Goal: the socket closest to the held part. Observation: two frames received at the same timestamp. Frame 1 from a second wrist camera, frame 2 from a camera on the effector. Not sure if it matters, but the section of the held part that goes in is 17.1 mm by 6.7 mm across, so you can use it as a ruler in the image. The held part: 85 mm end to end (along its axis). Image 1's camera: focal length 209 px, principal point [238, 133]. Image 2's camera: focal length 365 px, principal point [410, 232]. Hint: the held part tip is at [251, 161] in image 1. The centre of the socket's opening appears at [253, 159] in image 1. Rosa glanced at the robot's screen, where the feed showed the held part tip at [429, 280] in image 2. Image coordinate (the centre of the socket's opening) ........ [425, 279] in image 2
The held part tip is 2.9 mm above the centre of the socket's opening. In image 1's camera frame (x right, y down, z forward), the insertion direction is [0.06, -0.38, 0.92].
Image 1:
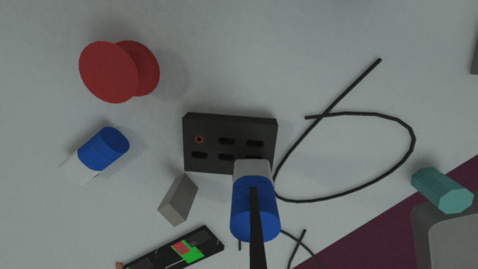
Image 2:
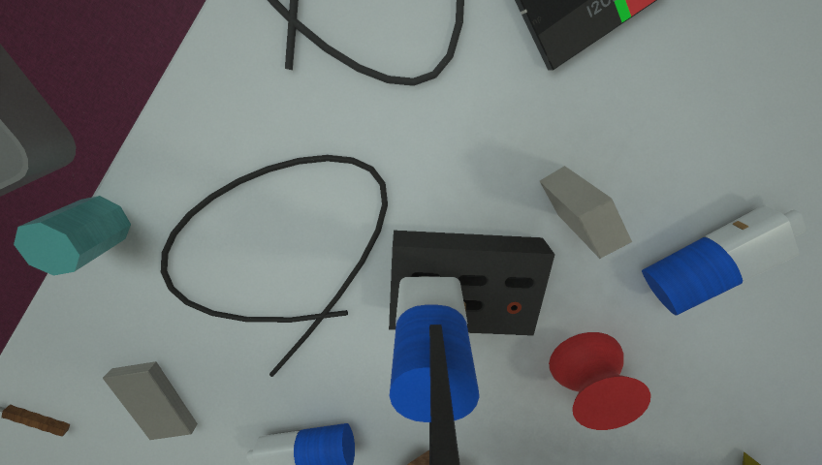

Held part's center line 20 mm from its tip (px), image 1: [252, 172]
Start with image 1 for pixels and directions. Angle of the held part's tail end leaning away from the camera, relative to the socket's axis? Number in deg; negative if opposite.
2
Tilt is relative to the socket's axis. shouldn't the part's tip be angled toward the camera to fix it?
no
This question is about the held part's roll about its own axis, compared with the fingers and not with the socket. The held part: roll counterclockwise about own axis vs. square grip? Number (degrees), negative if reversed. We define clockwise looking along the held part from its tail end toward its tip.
0
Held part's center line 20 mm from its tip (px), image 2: [430, 300]
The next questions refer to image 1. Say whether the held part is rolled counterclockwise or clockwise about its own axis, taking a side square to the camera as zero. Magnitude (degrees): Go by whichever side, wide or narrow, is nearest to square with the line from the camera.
3 deg clockwise
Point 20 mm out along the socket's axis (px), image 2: [427, 298]
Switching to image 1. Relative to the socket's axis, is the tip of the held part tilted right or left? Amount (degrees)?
2 deg left
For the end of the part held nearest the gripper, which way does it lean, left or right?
right
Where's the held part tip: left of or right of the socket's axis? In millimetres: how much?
2 mm left
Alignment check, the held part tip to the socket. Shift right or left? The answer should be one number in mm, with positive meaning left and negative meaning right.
-2
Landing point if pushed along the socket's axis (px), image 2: [429, 278]
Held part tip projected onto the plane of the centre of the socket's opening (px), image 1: [251, 160]
